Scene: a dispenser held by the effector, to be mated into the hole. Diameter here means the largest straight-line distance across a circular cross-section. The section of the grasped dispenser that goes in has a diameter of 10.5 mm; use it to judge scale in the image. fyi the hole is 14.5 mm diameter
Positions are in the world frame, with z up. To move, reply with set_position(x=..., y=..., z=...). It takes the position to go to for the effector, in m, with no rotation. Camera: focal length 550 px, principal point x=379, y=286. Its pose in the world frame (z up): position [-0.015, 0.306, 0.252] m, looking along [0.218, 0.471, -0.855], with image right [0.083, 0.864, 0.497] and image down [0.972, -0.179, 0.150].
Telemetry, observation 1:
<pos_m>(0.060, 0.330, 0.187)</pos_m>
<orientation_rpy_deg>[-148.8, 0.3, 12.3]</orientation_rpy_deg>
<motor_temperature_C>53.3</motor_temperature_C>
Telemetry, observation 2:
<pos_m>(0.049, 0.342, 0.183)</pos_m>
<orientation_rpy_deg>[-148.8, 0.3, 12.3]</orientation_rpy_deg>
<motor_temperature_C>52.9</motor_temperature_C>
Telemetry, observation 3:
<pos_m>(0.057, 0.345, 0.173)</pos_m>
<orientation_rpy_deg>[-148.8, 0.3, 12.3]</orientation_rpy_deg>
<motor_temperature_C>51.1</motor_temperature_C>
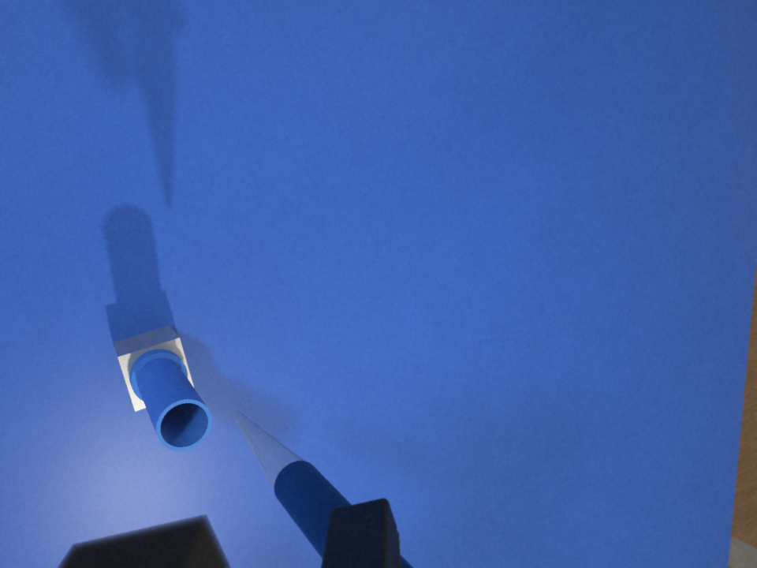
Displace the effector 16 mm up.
set_position(x=0.057, y=0.345, z=0.189)
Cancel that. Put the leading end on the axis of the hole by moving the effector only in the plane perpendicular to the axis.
set_position(x=0.059, y=0.330, z=0.173)
